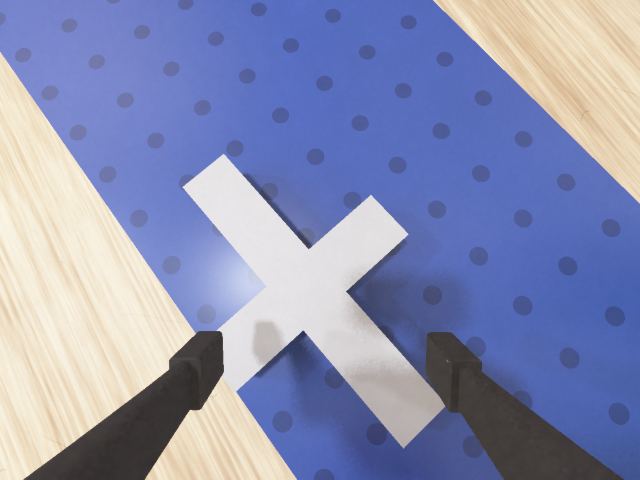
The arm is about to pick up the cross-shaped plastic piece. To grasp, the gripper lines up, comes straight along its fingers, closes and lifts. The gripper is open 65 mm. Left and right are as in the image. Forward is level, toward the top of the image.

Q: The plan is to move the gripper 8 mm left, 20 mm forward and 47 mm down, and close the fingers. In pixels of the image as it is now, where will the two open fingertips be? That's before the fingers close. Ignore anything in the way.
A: (242, 290) and (374, 290)

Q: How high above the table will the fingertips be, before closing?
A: 16 mm

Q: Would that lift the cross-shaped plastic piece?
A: Yes

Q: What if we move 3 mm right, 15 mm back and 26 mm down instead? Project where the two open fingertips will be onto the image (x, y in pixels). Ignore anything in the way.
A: (252, 376) and (414, 377)

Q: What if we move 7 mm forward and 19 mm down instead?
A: (241, 322) and (407, 322)

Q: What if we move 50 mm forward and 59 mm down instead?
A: (264, 232) and (383, 232)

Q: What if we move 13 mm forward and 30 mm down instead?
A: (248, 306) and (400, 307)

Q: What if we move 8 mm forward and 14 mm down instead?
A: (237, 321) and (411, 322)
